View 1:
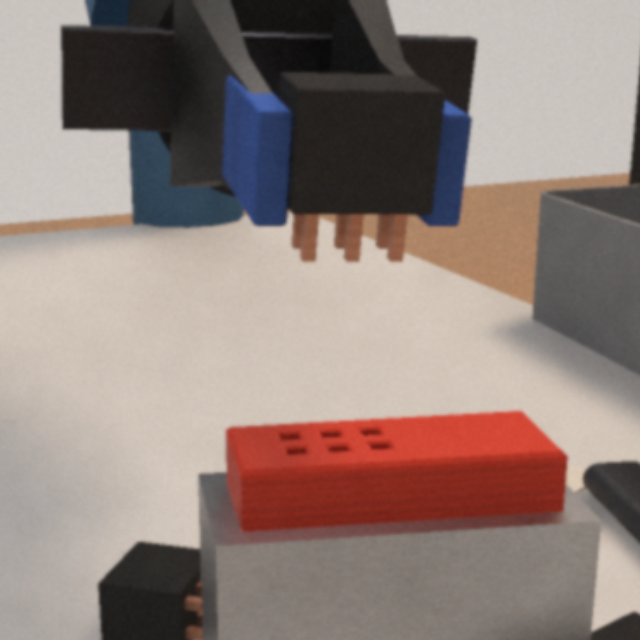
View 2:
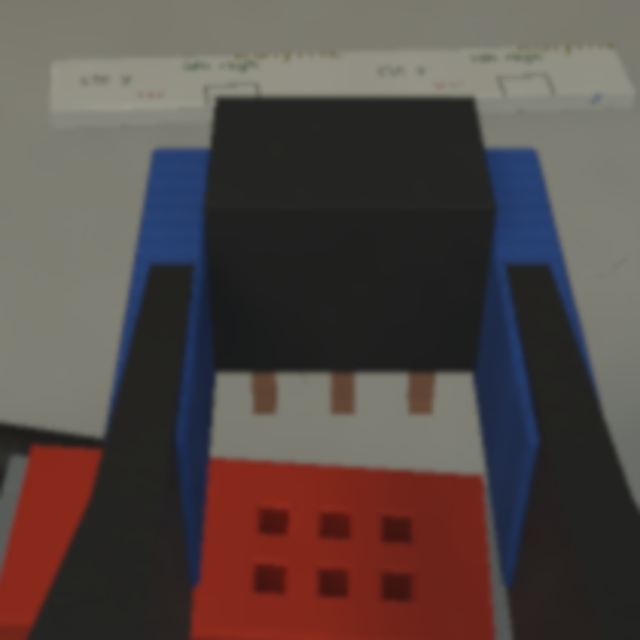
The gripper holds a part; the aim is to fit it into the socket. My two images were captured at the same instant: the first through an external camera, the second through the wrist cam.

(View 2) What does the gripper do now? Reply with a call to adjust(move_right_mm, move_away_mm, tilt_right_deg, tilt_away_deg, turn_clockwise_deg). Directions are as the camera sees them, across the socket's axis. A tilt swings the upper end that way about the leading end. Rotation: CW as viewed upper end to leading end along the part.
adjust(1.7, 0.1, 3, -5, 2)
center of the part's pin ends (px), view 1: [346, 253]
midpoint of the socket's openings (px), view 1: [335, 440]
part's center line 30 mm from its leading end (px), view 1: [360, 83]
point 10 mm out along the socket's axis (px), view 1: [335, 390]
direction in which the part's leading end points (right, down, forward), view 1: [-0.05, 0.90, 0.44]
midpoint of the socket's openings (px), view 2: [335, 551]
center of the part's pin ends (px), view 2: [341, 376]
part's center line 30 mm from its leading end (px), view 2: [347, 149]
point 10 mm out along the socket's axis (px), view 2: [340, 509]
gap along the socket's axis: 36.0 mm
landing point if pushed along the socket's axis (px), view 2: [321, 550]
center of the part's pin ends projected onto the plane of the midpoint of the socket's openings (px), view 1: [343, 439]
